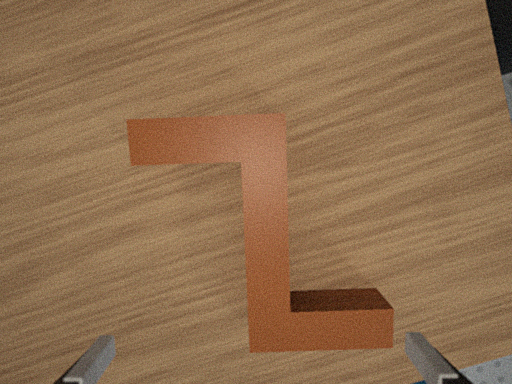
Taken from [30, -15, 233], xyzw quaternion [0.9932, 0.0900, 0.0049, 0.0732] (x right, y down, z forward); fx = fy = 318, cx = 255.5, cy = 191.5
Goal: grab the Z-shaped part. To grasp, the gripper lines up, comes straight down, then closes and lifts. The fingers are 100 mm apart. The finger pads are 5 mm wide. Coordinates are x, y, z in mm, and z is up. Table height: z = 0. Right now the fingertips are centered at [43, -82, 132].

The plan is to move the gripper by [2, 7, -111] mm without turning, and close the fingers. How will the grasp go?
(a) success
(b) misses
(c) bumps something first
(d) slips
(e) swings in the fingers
a

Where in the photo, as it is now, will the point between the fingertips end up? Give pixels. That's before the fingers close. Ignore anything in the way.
[263, 235]
